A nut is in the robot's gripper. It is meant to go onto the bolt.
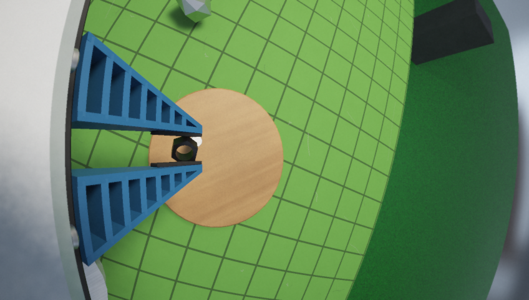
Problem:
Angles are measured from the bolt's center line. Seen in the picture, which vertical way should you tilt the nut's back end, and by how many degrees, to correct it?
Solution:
Up, 33°
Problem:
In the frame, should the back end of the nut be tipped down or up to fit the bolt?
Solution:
up
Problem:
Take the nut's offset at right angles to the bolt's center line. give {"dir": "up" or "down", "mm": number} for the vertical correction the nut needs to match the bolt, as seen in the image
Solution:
{"dir": "up", "mm": 3.6}
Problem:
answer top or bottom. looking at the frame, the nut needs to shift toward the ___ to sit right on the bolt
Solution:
top
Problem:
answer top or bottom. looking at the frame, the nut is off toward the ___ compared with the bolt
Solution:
bottom
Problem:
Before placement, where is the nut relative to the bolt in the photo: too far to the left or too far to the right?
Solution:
It's too far to the left.
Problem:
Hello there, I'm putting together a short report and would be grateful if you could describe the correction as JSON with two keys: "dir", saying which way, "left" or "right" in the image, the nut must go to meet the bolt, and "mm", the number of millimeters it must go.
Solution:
{"dir": "right", "mm": 8.5}
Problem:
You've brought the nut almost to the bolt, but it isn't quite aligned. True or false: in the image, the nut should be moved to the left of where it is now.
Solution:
False
